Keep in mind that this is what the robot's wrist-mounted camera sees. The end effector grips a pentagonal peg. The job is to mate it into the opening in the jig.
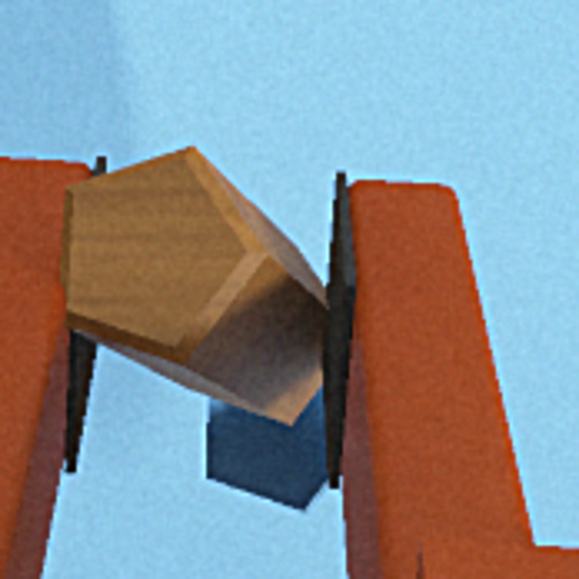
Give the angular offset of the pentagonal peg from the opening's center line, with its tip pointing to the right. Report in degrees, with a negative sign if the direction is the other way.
13
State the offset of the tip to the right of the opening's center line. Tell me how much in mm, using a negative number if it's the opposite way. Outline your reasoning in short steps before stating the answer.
Tip at (267, 336), opening at (277, 429)
Gap along the axis ≈ 22.3 mm
Pushed straight in, it lands at (237, 428)
Its miss has a component of 38.1 px to the left
Scale that way ≈ 11.89 px/mm
Offset = 38.1 / 11.89 = 3.2 mm
Final answer: -3.2
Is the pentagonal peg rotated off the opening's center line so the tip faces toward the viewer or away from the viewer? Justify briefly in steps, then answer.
Tip at (267, 336)
30 mm back along its center line: (171, 267)
If it were straight, that would be at (322, 171)
The difference has a component of 127.8 px toward the viewer
At about 14.64 px/mm, that's 127.8 / 14.64 = 8.7 mm
Its upper end leans asin(8.7 / 30) = 17° that way, so its tip points away from the viewer
Final answer: away
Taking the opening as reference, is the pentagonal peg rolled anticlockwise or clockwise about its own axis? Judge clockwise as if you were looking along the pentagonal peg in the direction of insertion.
clockwise
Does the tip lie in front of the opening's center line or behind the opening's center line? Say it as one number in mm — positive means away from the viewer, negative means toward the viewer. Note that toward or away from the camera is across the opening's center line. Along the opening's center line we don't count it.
-1.1
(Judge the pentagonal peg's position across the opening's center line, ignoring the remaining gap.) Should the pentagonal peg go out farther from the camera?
Yes
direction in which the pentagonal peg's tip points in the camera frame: [0.17, 0.22, 0.96]
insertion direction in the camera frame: [-0.14, 0.42, 0.90]
